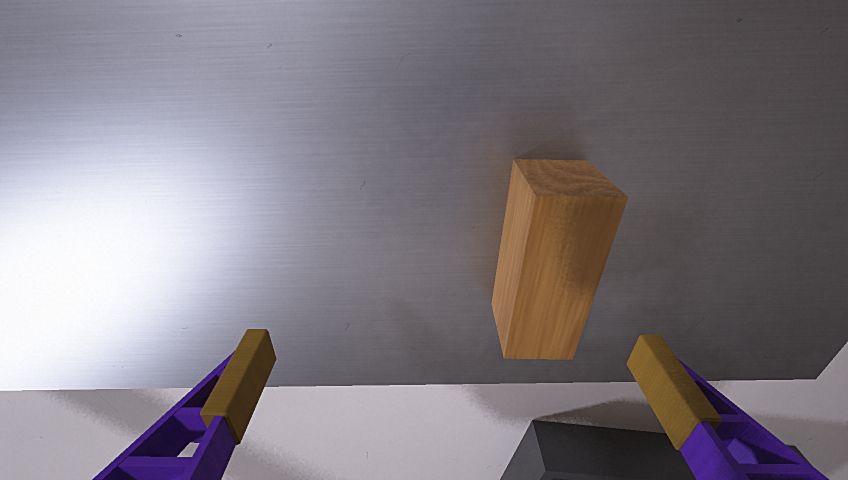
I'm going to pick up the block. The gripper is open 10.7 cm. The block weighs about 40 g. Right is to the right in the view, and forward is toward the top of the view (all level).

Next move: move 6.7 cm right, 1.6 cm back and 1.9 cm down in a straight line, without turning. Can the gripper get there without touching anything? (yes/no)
yes
